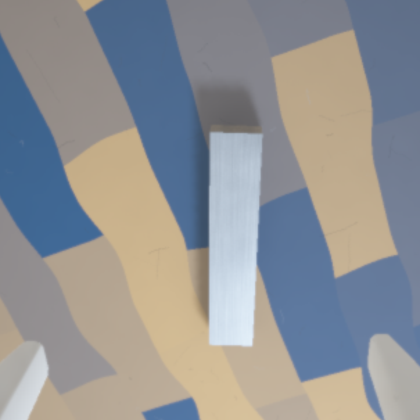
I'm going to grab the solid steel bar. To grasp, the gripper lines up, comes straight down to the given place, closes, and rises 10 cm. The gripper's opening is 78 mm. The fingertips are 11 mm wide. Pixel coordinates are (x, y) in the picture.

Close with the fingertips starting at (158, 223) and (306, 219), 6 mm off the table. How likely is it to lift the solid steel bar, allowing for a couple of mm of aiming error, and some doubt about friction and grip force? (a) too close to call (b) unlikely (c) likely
c
